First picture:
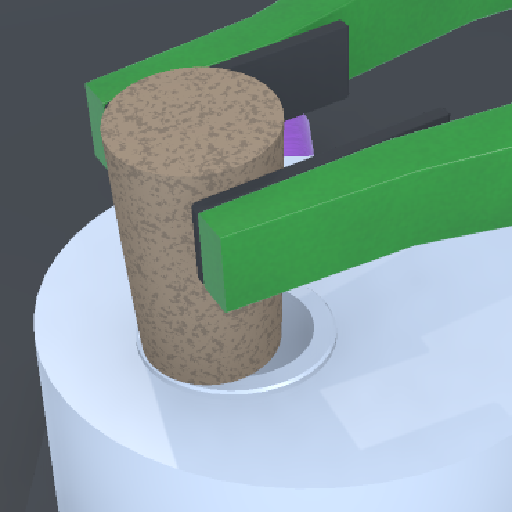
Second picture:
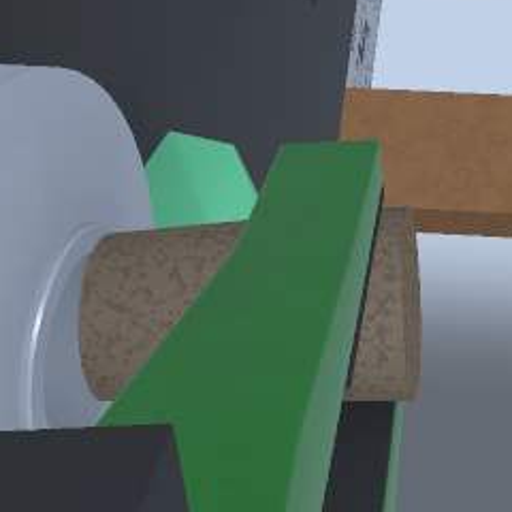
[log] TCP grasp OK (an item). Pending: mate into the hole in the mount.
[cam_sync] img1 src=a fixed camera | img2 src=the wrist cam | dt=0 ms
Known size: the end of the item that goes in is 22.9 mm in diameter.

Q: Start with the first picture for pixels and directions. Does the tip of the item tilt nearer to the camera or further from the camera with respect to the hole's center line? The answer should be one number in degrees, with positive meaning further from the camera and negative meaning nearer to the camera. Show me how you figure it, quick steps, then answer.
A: Tip at (211, 334)
30 mm back along its center line: (197, 175)
If it were straight, that would be at (202, 162)
The difference has a component of 11.6 px nearer to the camera
At about 3.9 px/mm, that's 11.6 / 3.9 = 3.0 mm
Its back end leans asin(3.0 / 30) = 6° that way, so its tip points further from the camera
Answer: 6
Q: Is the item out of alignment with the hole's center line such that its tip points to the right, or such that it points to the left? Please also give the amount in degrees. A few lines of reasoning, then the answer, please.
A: Tip at (211, 334)
30 mm back along its center line: (197, 175)
If it were straight, that would be at (202, 162)
The difference has a component of 5.8 px to the left
At about 7.32 px/mm, that's 5.8 / 7.32 = 0.8 mm
Its back end leans asin(0.8 / 30) = 2° that way, so its tip points to the right
Answer: Right, 2°
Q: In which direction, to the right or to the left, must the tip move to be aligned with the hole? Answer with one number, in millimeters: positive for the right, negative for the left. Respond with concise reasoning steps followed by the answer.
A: Tip at (211, 334), hole at (236, 327)
Gap along the axis ≈ 1.3 mm
Pushed straight in, it lands at (211, 341)
Its miss has a component of 25.1 px to the left
Scale that way ≈ 6.66 px/mm
Offset = 25.1 / 6.66 = 3.8 mm
Answer: 3.8
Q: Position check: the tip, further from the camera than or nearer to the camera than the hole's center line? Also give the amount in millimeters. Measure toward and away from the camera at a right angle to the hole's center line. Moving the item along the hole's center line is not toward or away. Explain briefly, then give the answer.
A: The first picture: tip at (211, 334), hole at (236, 327)
The second picture: tip at (109, 315), hole at (85, 345)
Let g be the gap along the axis, d the offset away from the first picture's camera, and s the offset to the right in the first picture
s ≈ -3.8 mm
In the first picture it looks -0.9 mm out along the axis: 0.79 g + 0.61 d + 0.01 s = -0.9
In the second picture it looks -3.9 mm across the axis (down is positive): 0.98 d + 0.2 s = -3.9
Solving: g = 1.4 mm, d = -3.2 mm
Answer: Nearer, 3.2 mm
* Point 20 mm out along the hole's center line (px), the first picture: (231, 217)
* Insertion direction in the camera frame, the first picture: [0.04, 0.79, 0.61]
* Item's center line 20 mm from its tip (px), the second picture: (262, 308)
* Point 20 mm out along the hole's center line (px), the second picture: (241, 355)
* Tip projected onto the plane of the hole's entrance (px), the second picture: (99, 315)
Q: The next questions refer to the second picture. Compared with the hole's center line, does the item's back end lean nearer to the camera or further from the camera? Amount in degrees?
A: 0°
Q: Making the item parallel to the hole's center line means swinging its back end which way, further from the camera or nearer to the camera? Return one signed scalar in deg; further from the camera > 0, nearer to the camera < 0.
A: 0
